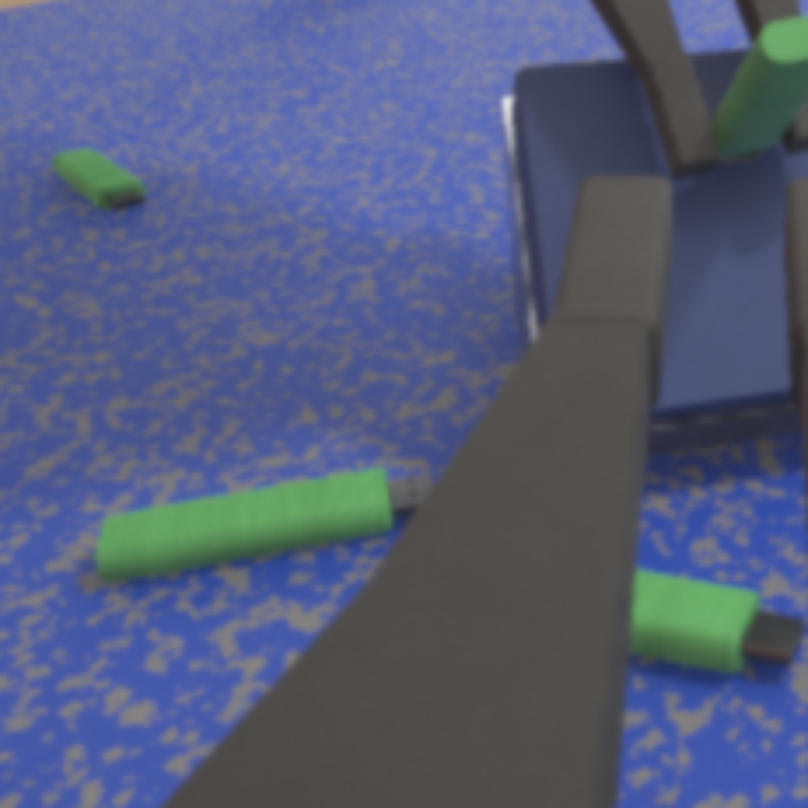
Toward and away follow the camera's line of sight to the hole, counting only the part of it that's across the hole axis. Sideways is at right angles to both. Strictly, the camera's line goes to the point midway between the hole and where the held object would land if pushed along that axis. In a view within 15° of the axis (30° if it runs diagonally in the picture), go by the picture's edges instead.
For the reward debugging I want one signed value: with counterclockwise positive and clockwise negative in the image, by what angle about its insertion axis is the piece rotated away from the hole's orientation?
8°

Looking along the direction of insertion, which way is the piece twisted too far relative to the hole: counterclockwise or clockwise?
counterclockwise
